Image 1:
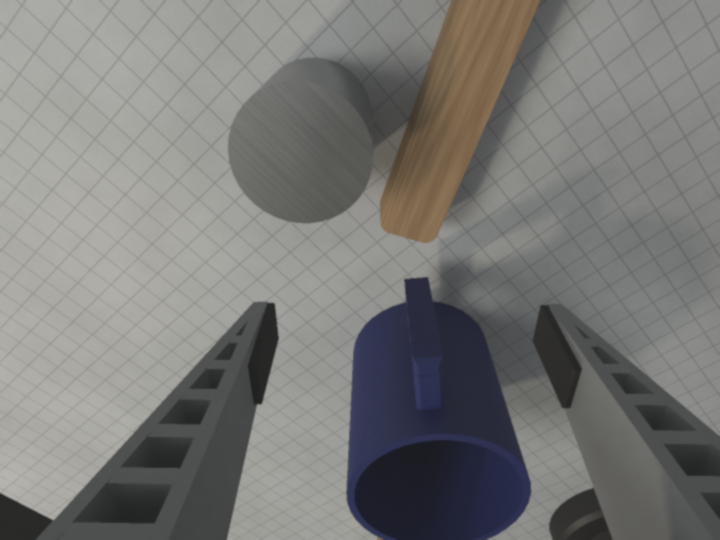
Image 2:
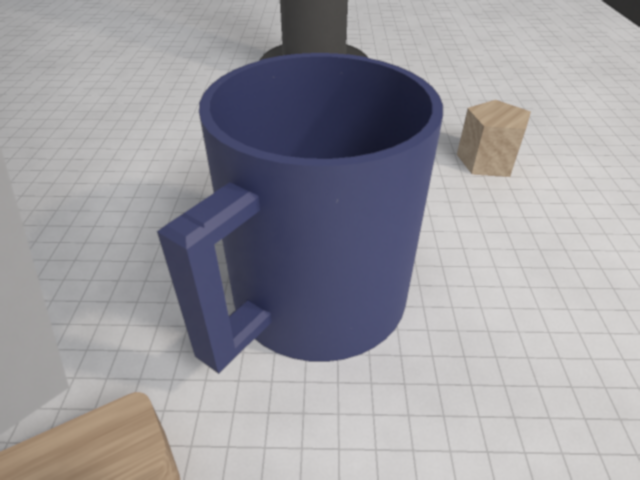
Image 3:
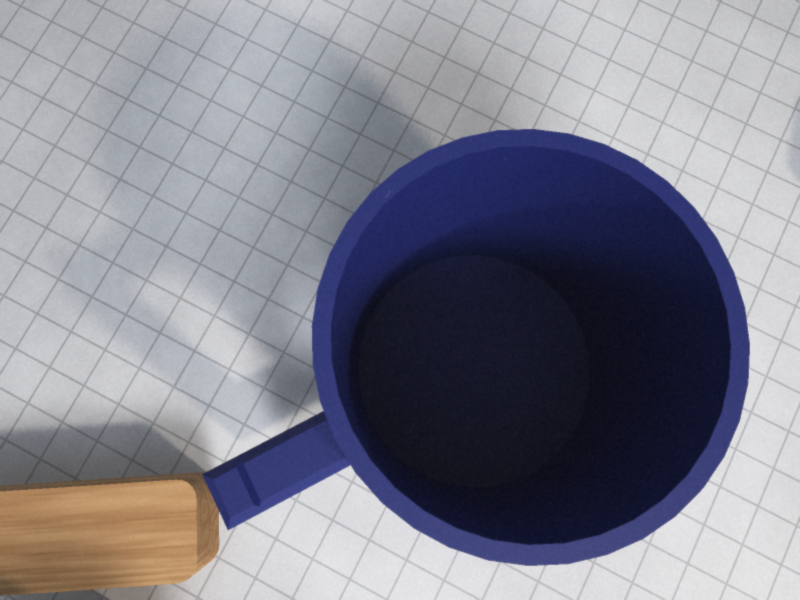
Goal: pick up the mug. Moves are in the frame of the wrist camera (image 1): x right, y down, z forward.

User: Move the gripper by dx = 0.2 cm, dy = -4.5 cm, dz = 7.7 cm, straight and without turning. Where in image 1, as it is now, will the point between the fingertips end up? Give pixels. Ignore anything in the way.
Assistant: [393, 197]

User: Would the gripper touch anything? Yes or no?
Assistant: Yes
